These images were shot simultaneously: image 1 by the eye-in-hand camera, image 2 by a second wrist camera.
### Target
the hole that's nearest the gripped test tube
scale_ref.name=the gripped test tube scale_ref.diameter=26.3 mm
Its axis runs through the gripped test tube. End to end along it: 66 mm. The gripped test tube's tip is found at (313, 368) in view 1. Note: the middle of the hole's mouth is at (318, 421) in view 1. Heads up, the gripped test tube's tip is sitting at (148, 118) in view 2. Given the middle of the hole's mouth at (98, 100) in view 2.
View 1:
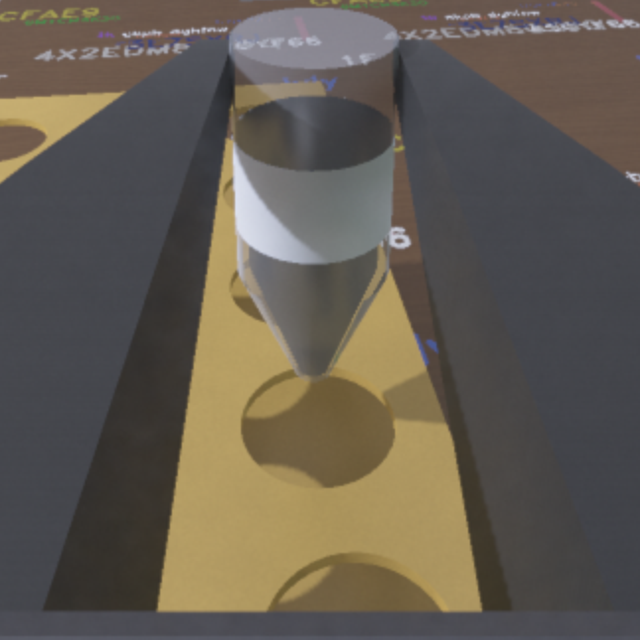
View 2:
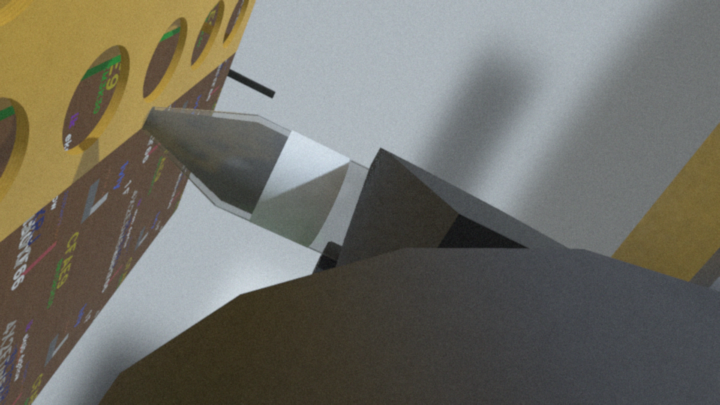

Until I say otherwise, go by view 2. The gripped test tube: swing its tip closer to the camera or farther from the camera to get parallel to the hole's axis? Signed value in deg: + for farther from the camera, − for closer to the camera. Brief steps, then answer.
If it were straight, the gripped test tube would be seen about 76° from end-on
It's seen about 76° from end-on
Its rear end leans 76 - 76 = 0°
=> 0
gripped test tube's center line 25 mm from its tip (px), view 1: (313, 255)
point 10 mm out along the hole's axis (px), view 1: (318, 380)
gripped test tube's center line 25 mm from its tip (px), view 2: (241, 162)
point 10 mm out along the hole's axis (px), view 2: (138, 119)
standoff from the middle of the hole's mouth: 11.8 mm
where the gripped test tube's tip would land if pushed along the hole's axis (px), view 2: (101, 96)
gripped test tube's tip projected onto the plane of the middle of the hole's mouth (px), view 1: (313, 417)
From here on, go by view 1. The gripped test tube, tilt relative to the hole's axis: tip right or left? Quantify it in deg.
0°
